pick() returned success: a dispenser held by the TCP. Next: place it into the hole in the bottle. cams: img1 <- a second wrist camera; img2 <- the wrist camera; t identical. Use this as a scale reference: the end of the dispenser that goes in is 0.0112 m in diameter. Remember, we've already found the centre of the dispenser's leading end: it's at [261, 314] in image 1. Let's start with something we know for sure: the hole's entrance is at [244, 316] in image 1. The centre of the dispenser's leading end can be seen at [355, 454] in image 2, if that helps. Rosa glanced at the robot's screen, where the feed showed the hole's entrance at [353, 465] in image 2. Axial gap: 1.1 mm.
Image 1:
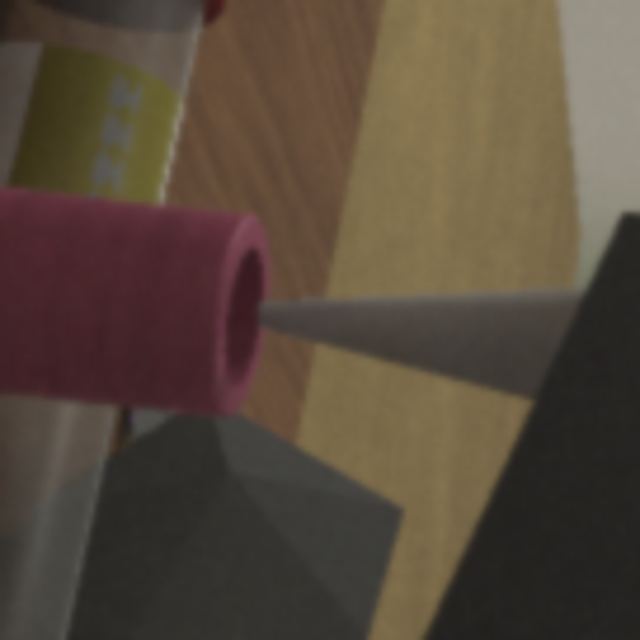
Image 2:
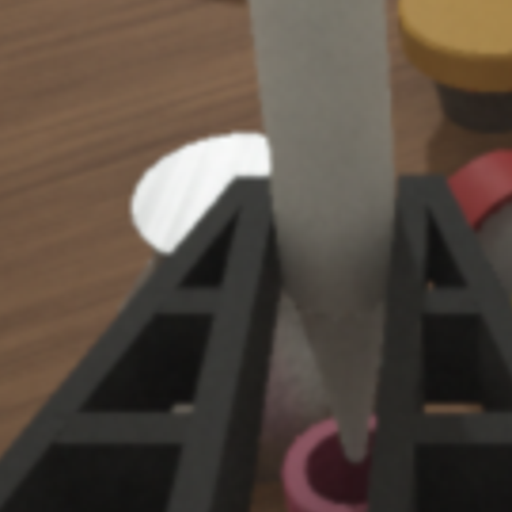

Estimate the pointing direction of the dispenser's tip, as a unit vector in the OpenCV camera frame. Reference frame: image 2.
[0.00, 0.79, 0.61]
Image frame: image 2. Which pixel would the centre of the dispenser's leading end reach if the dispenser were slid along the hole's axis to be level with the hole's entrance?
[356, 460]
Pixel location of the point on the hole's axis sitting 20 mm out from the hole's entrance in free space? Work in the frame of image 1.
[481, 342]
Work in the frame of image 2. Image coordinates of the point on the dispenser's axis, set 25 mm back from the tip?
[343, 305]
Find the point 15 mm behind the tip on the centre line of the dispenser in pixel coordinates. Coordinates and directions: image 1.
[438, 334]
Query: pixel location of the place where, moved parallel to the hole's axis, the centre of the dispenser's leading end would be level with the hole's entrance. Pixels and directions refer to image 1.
[247, 313]
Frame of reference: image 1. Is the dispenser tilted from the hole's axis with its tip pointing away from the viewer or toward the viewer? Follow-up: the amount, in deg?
0.3° toward
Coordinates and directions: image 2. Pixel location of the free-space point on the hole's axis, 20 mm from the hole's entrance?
[342, 350]
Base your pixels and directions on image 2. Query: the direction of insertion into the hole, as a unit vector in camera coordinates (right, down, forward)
[0.00, 0.79, 0.62]
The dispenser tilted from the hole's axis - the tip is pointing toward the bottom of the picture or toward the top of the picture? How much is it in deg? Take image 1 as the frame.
0.1° up
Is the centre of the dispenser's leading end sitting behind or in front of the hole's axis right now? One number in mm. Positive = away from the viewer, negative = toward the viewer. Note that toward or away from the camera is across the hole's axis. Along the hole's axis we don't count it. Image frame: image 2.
0.7
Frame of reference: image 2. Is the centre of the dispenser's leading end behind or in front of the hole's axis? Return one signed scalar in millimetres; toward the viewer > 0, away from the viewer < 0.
-0.7
